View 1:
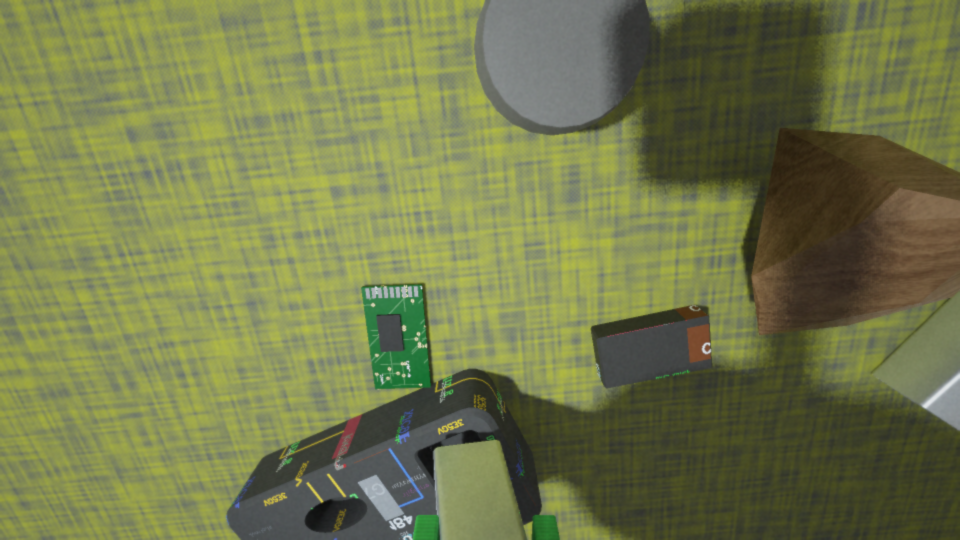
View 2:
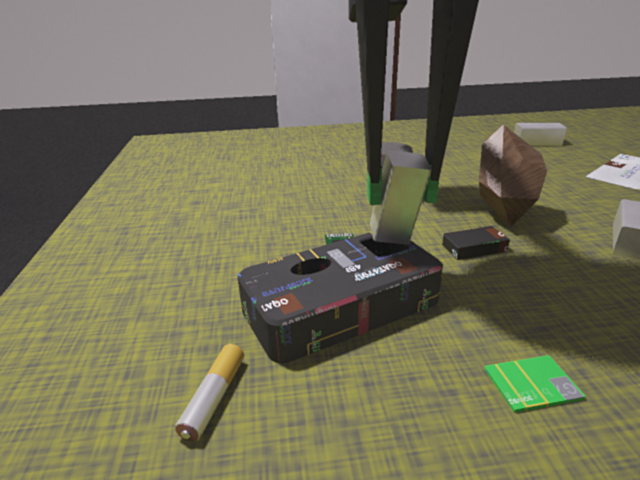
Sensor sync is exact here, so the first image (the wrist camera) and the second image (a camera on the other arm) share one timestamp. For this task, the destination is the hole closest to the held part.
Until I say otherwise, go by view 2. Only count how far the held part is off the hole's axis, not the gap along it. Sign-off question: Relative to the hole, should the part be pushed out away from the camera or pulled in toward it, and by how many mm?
In toward the camera, 4.1 mm

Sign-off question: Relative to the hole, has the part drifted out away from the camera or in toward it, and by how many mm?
Out away from the camera, 4.1 mm

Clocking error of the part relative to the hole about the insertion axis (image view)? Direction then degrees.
CW 26 deg

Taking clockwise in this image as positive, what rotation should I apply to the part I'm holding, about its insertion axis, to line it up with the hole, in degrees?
-26°

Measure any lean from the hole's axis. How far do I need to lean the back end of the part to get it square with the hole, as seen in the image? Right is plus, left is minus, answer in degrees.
-10°

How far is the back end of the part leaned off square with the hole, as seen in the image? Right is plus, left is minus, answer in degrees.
10°

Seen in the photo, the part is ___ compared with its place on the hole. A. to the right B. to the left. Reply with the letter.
A

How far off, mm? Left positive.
-2.2 mm

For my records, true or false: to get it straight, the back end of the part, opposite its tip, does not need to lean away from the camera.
False

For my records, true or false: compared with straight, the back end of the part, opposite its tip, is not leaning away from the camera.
True
